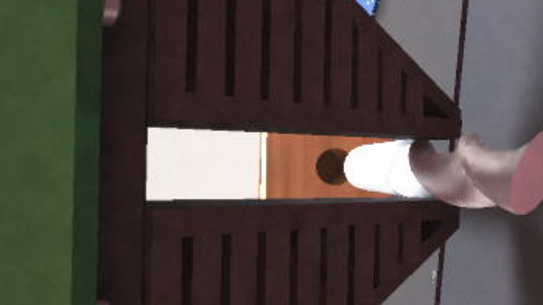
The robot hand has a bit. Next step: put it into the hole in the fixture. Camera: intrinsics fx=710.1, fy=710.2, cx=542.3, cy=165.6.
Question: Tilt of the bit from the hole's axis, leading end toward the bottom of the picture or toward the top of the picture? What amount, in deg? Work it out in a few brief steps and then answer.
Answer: Leading end at [366, 167]
50 mm back along its center line: [415, 168]
If it were straight, that would be at [415, 168]
The difference has a component of 0.0 px toward the top of the picture
At about 5.44 px/mm, that's 0.0 / 5.44 = 0.0 mm
Its tail end leans asin(0.0 / 50) = 0° that way
Answer: 0 degrees
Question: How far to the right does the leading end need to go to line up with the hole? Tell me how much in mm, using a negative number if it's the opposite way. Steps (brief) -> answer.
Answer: Leading end at [366, 167], hole at [335, 166]
Gap along the axis ≈ 41.3 mm
Pushed straight in, it lands at [341, 167]
Its miss has a component of 6.1 px to the right
Scale that way ≈ 3.43 px/mm
Offset = 6.1 / 3.43 = 1.8 mm
Answer: -1.8
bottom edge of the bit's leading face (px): [366, 185]
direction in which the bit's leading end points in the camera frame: [-0.41, 0.00, 0.91]
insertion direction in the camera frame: [-0.41, 0.00, 0.91]
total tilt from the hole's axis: 0 degrees
